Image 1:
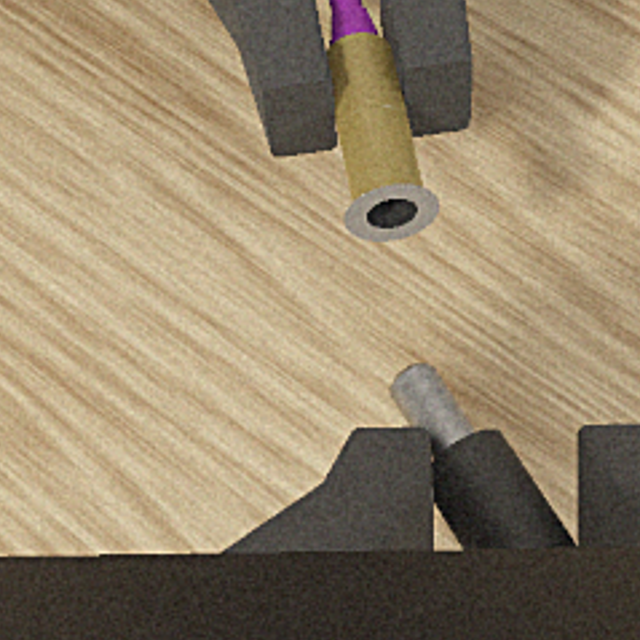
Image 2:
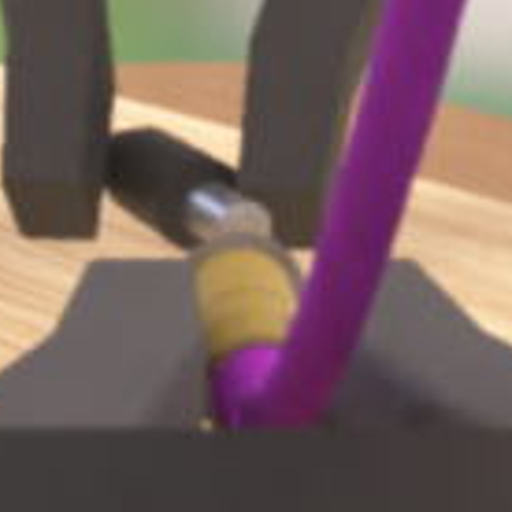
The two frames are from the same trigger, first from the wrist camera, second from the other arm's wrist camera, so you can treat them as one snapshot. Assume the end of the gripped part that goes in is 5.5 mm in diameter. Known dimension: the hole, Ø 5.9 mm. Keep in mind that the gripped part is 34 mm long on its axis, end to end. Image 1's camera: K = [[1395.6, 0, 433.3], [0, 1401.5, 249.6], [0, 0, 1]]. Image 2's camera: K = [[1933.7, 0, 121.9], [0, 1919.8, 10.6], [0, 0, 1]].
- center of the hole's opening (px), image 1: (391, 213)
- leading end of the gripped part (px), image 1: (408, 375)
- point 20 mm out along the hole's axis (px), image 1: (425, 368)
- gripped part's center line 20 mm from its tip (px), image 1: (509, 531)
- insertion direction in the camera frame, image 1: [-0.19, -0.82, 0.53]
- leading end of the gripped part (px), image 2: (247, 233)
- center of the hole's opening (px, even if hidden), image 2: (239, 298)
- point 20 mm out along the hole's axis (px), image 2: (226, 238)
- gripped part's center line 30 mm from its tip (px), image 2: (136, 165)
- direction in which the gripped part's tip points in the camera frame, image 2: [0.33, 0.13, -0.94]
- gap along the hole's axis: 20.6 mm
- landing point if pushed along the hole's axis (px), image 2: (264, 294)
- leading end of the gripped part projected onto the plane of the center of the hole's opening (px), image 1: (374, 214)
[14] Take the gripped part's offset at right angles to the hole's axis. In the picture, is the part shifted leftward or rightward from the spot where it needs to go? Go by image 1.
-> It's shifted leftward.
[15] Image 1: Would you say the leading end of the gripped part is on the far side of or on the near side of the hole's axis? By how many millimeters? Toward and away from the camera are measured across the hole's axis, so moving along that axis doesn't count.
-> near side, 0.5 mm
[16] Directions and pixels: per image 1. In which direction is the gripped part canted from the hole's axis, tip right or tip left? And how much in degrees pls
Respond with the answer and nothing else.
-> left, 19°
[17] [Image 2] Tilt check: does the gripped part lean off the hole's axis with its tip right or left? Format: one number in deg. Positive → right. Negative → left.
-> 18
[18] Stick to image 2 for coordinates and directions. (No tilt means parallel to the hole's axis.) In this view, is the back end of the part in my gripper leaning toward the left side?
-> Yes
